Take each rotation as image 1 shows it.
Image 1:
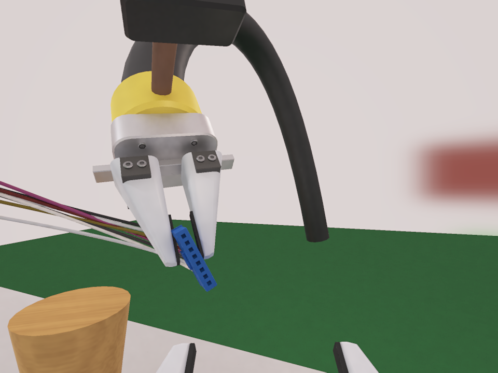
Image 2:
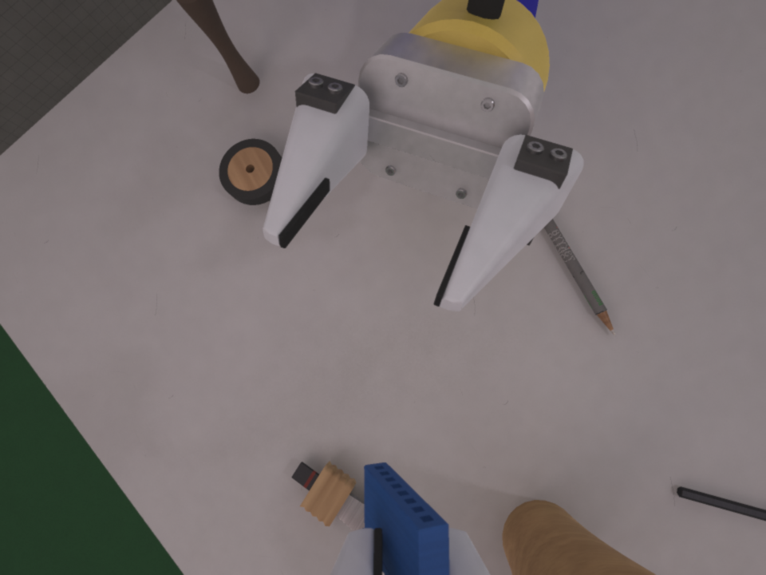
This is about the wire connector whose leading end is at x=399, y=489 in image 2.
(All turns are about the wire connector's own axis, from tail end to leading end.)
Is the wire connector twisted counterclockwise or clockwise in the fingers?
Counterclockwise
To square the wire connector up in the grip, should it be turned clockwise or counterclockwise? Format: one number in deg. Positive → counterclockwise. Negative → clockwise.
-20
